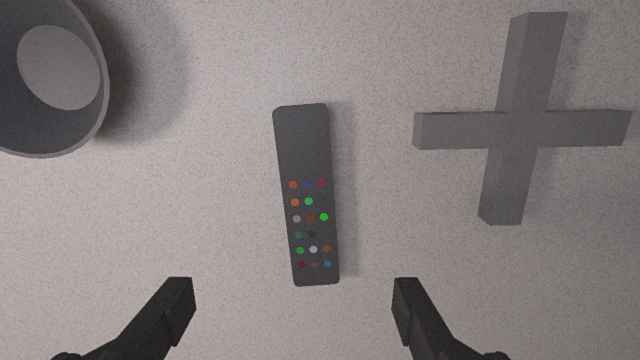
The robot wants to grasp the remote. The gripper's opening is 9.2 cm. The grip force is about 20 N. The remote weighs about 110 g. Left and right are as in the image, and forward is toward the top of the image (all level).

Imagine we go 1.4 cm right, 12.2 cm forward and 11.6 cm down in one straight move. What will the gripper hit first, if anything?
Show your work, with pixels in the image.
Path of the gripper's tip: (294, 293) to (321, 40)
Height above the table: 13.9 cm to 2.3 cm
Nothing is in the way.
Answer: Nothing
